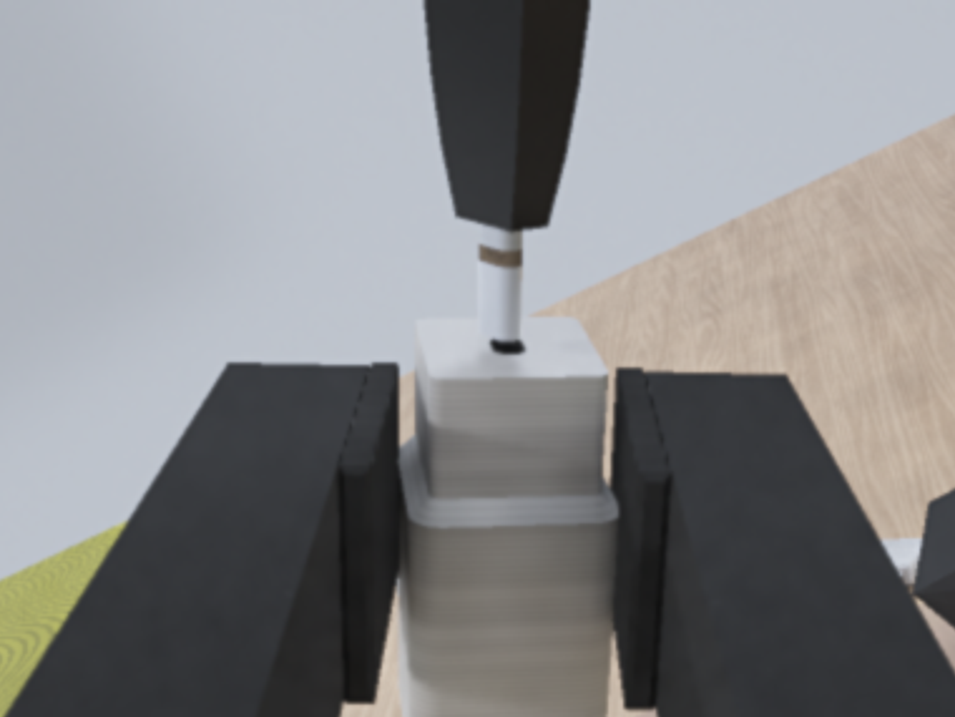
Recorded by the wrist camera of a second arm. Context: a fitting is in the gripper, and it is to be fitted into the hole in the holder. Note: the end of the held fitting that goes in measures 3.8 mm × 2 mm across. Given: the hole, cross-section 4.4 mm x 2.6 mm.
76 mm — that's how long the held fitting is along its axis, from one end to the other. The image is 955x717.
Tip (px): (499, 335)
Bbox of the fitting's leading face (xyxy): [478, 328, 520, 341]
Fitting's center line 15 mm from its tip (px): (502, 124)
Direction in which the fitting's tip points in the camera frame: [-0.02, 0.91, 0.42]
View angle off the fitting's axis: 75°
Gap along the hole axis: 1.5 mm
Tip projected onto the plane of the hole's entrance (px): (499, 354)
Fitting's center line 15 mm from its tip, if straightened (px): (504, 125)

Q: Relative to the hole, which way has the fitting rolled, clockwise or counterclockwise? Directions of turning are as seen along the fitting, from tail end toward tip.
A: Counterclockwise

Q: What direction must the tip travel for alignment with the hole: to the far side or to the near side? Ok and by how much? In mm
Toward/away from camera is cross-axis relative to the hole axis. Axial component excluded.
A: 2.1 mm to the far side

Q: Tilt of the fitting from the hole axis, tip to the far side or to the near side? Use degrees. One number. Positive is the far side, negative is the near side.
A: -2
